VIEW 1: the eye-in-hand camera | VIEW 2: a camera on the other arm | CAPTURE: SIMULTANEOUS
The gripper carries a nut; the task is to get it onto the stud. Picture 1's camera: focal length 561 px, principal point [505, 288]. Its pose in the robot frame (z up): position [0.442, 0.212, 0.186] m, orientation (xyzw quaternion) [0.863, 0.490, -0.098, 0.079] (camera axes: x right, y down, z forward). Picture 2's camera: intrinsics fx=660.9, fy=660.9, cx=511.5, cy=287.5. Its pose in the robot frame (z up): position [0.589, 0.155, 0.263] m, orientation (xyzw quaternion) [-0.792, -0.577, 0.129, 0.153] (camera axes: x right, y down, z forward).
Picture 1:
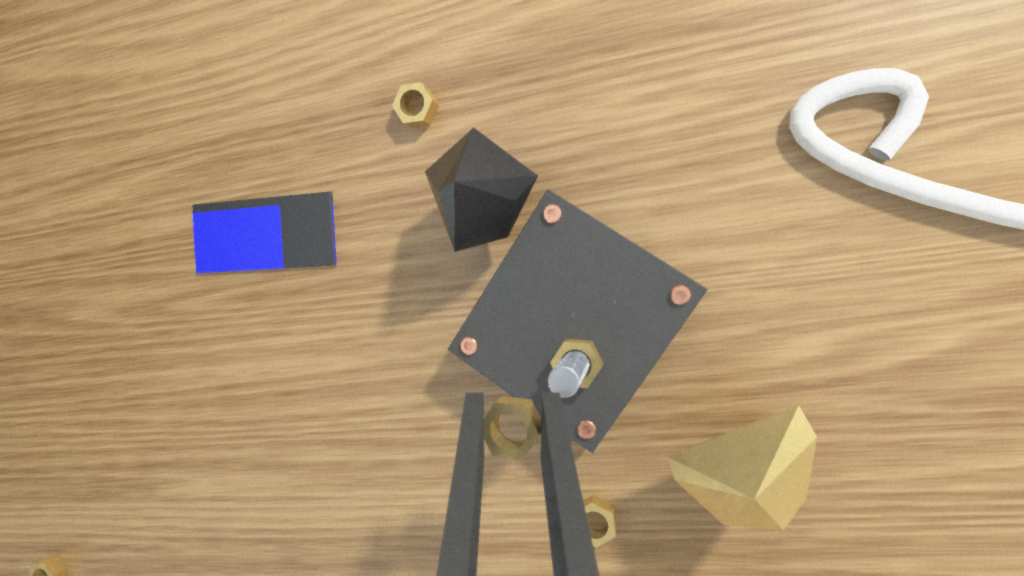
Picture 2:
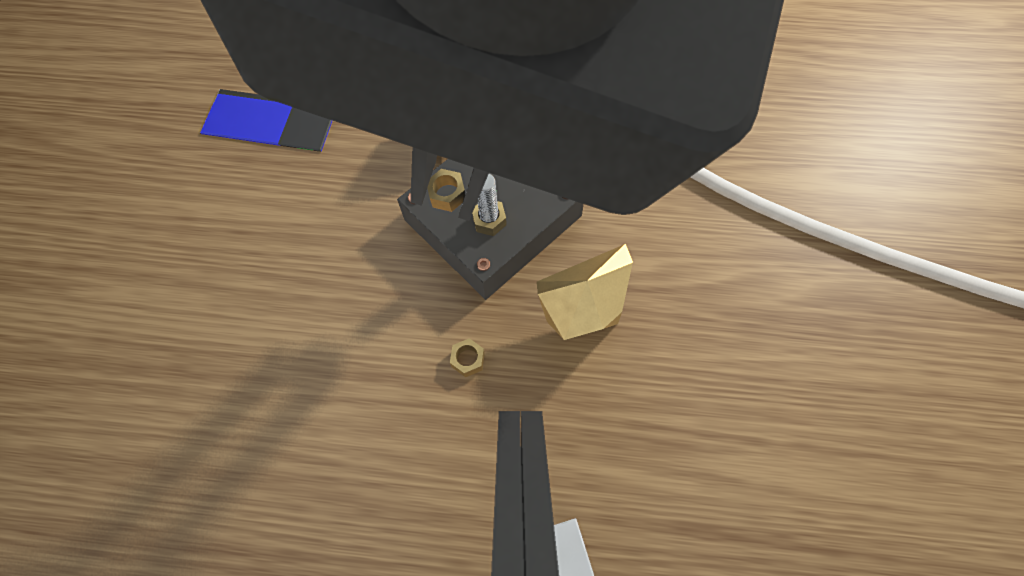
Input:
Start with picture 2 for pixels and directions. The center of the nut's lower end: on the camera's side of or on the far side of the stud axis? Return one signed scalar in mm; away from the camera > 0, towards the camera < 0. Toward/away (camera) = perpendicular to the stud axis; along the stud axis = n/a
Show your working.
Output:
Picture 2: leading end at [447, 195], stud at [484, 181]
Picture 1: leading end at [516, 423], stud at [563, 382]
Let g be the gap along the axis, d the offset away from picture 2's camera, and s the offset to the right in picture 2
s ≈ -14.4 mm
In picture 2 it looks -3.5 mm out along the axis: 0.54 g + 0.84 d + 0.05 s = -3.5
In picture 1 it looks 15.0 mm out along the axis: 0.25 g - 0.51 d - 0.82 s = 15.0
Solving: g = 2.6 mm, d = -5.0 mm
So: -5.0
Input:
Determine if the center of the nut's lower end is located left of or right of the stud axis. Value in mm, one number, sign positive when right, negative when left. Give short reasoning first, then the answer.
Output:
Leading end at [447, 195], stud at [484, 181]
Gap along the axis ≈ 2.4 mm
Pushed straight on, it lands at [448, 198]
Its miss has a component of 38.6 px left
Scale that way ≈ 2.68 px/mm
Offset = 38.6 / 2.68 = 14.4 mm
So: -14.4
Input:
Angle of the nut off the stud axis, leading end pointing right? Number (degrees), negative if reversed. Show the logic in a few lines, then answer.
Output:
Leading end at [447, 195]
10 mm back along its center line: [443, 180]
If it were straight, that would be at [444, 180]
The difference has a component of 1.0 px left
At about 2.83 px/mm, that's 1.0 / 2.83 = 0.4 mm
Its tail end leans asin(0.4 / 10) = 2° that way, so its leading end points right
So: +2
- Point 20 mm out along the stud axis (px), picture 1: [549, 401]
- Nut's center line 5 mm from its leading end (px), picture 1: [510, 428]
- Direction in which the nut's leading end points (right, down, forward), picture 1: [0.28, -0.04, 0.96]
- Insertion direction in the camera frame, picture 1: [0.25, -0.04, 0.97]
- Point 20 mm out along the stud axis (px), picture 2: [481, 150]
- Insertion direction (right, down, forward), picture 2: [0.03, 0.39, 0.92]
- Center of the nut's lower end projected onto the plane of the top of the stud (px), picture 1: [518, 420]
